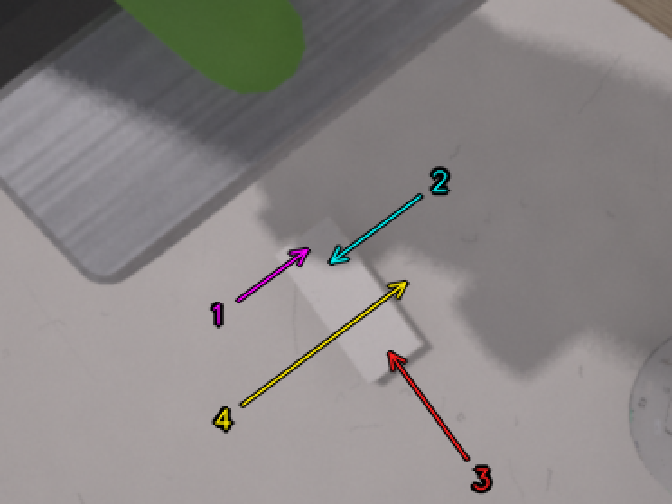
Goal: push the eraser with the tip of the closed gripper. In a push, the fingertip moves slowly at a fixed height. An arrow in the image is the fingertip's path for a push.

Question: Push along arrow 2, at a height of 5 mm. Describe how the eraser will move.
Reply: It slides, and turns counterclockwise by about 25° (seen from above).
